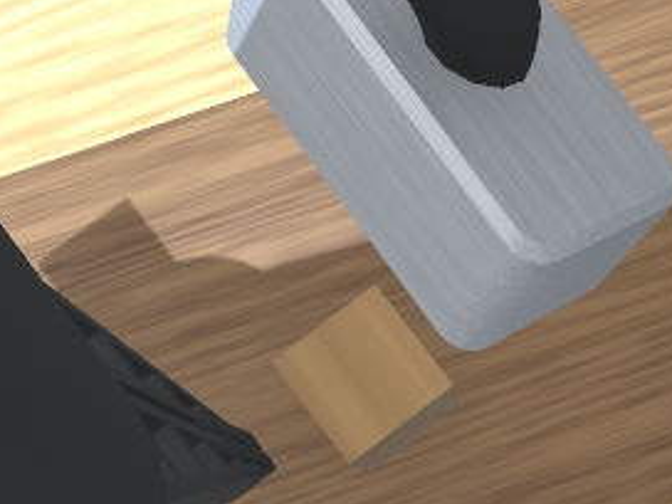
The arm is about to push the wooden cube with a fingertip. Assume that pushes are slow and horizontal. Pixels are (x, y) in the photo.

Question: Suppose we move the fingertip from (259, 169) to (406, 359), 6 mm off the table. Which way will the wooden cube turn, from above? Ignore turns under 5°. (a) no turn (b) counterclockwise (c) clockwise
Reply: c

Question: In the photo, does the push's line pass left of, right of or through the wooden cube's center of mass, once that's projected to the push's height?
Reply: Right of it

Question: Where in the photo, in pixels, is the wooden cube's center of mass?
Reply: (372, 385)
